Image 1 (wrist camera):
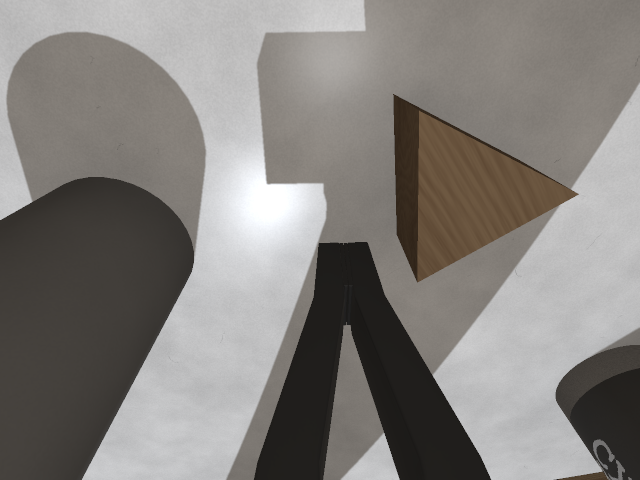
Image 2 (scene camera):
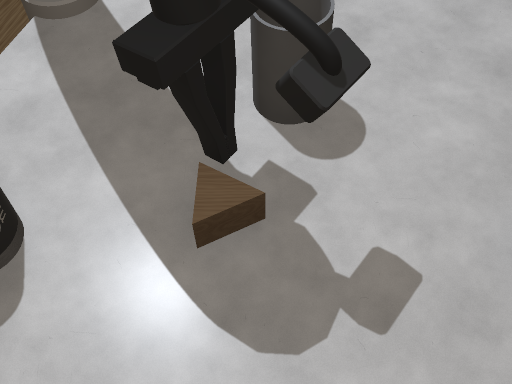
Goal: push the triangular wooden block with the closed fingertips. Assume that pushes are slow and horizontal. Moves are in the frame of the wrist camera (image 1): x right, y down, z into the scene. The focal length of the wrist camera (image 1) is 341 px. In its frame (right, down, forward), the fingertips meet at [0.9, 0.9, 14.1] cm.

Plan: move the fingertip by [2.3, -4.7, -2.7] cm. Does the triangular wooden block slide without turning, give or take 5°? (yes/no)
no
